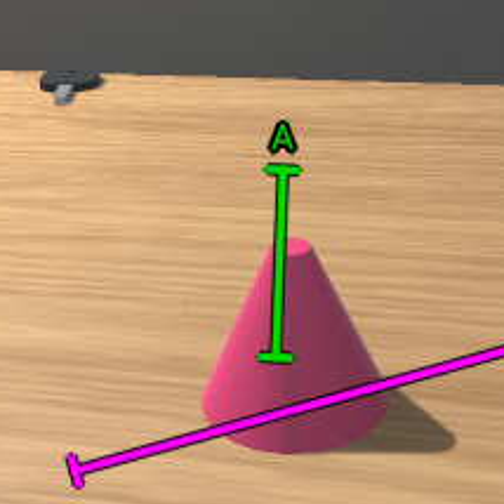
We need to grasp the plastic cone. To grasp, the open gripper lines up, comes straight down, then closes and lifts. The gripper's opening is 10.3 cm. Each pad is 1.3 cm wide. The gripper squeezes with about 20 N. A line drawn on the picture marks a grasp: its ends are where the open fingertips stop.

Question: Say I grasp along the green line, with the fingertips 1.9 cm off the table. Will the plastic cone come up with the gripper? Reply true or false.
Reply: true
